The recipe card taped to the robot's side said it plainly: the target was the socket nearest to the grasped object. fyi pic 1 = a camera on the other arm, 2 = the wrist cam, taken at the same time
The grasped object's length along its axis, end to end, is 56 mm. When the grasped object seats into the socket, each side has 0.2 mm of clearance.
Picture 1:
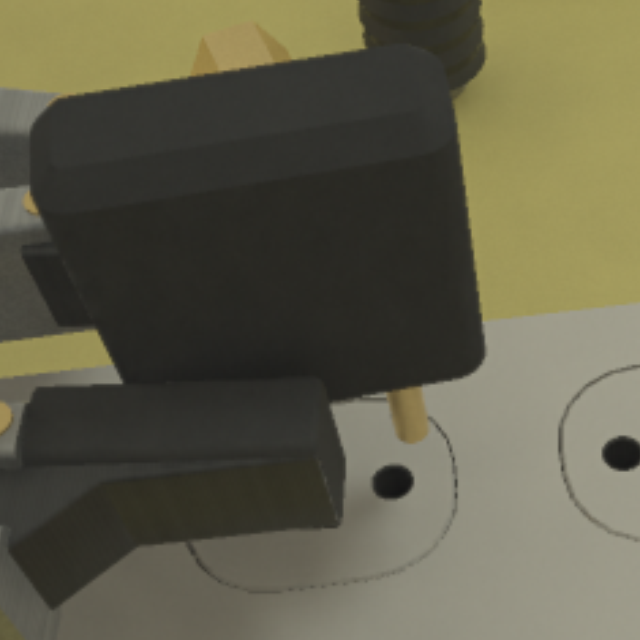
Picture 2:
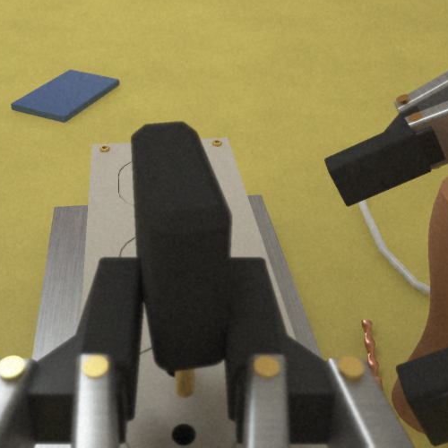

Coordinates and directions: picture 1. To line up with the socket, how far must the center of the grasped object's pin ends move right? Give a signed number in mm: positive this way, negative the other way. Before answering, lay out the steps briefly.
Tip at (338, 445), socket at (320, 490)
Gap along the axis ≈ 9.7 mm
Pushed straight in, it lands at (350, 486)
Its miss has a component of 29.7 px right
Scale that way ≈ 7.72 px/mm
Offset = 29.7 / 7.72 = 3.8 mm
So: -3.8
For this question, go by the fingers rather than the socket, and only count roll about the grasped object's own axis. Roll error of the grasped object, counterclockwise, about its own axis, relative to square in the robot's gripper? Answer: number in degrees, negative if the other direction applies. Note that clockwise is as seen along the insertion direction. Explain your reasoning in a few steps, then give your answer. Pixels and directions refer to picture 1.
Across its tip, its midline runs from (245, 462) to (429, 428)
Square in the fingers, that would run from (245, 448) to (430, 442)
So it's rolled about 10° counterclockwise
So: 10
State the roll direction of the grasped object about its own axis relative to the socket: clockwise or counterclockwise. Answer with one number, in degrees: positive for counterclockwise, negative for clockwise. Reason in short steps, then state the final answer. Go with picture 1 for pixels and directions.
Across its tip, its midline runs from (245, 462) to (429, 428)
Matched to the socket, that would run from (245, 456) to (429, 434)
So it's rolled about 4° counterclockwise
So: 4
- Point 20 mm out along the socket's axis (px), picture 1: (290, 400)
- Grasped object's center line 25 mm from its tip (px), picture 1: (299, 317)
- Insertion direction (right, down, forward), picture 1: [0.02, 0.54, 0.84]
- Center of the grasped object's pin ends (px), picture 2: (178, 358)
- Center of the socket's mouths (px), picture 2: (179, 399)
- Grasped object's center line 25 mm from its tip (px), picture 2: (177, 279)
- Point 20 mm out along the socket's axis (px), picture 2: (179, 340)
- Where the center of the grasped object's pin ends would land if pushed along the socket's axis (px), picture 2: (178, 386)
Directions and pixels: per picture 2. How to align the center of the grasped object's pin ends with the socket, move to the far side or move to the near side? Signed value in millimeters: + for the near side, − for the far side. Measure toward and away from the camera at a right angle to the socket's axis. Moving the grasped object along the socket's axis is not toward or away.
3.9
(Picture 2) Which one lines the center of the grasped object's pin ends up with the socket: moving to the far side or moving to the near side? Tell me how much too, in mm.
3.9 mm to the near side
